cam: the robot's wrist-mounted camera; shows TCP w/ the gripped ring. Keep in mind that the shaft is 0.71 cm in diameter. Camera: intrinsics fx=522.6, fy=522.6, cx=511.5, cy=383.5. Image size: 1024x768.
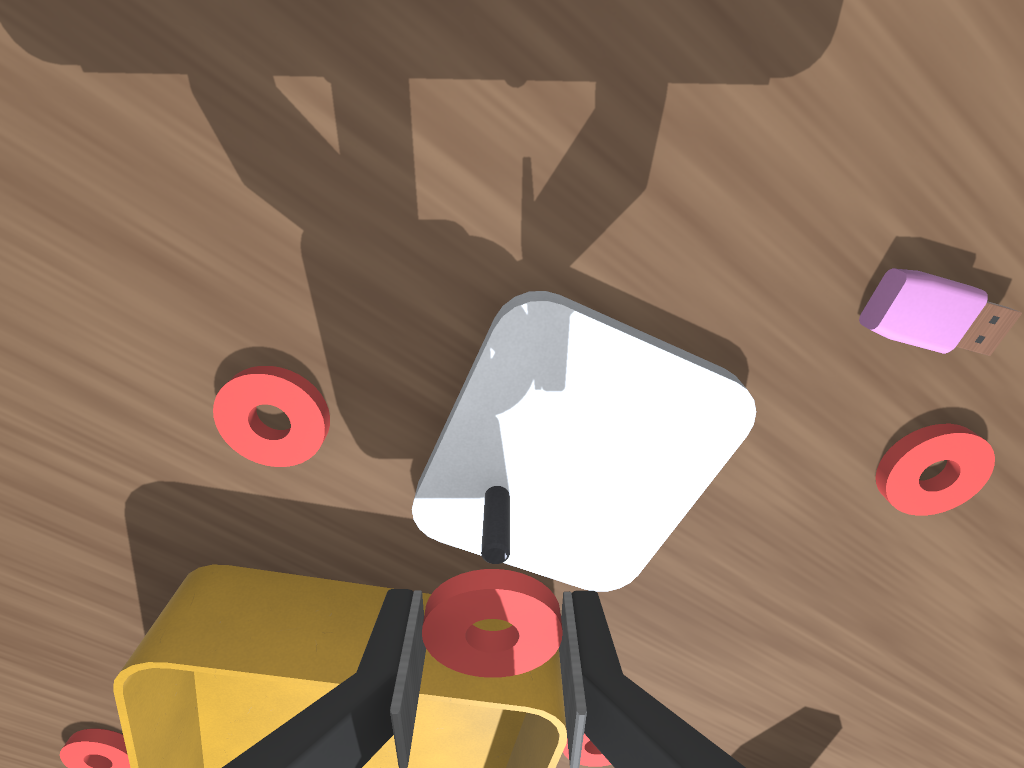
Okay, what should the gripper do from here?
Tilt the gripped ring's tail end 2° towards the camera, pivoting on its leading end. Then push it straight on.
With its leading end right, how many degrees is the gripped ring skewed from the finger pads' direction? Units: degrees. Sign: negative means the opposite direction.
0
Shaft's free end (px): [495, 556]
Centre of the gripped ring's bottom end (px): [492, 614]
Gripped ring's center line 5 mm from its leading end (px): [492, 635]
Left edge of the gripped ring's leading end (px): [425, 613]
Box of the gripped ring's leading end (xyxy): [425, 567, 560, 655]
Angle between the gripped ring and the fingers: 2°
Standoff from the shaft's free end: 16.3 mm
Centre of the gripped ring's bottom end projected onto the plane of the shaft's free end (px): [494, 558]
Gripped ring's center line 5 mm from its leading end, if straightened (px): [492, 634]
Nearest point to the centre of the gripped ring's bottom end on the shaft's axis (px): [493, 612]
